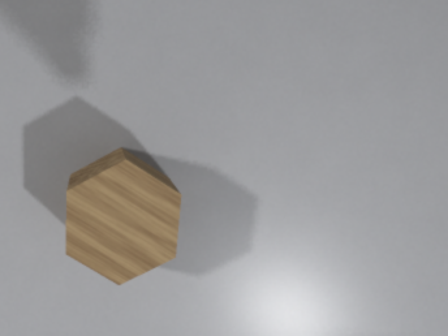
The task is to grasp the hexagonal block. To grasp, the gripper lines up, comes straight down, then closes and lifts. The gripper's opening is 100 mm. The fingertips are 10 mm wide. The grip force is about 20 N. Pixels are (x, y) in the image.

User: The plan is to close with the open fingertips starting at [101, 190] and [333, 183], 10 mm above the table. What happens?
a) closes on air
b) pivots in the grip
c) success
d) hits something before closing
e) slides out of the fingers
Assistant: d
